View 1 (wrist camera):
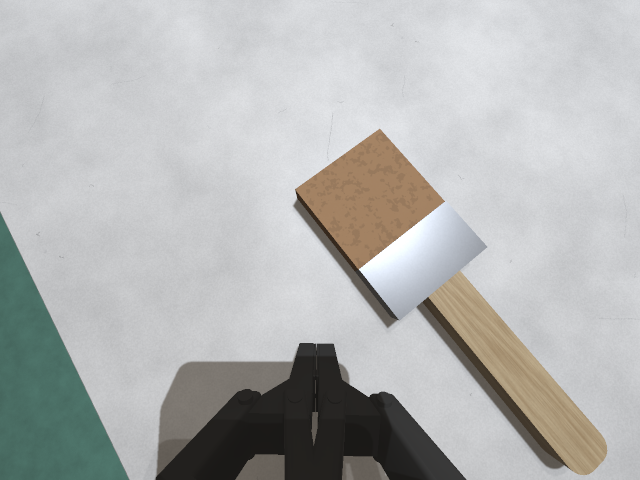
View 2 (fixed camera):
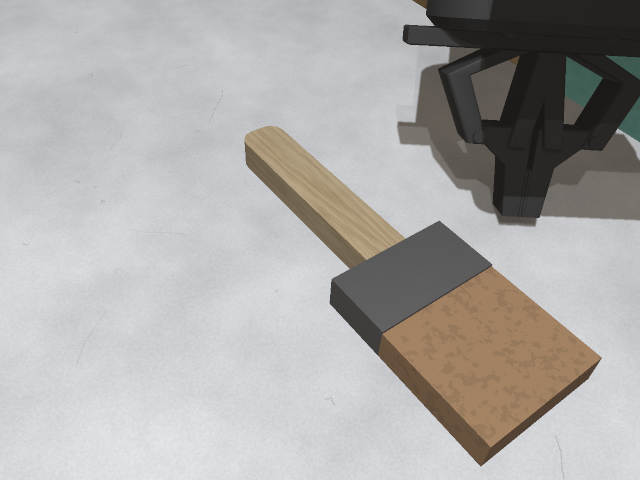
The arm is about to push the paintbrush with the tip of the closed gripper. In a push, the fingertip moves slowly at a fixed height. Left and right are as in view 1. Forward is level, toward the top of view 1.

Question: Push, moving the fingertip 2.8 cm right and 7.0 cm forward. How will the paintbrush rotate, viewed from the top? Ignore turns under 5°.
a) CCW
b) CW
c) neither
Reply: b

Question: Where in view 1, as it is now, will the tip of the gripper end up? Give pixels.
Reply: (376, 202)

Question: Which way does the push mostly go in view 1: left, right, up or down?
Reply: up

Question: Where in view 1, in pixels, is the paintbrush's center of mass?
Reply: (425, 269)

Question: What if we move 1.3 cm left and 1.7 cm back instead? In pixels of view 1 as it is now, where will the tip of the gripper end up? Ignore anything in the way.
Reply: (284, 402)
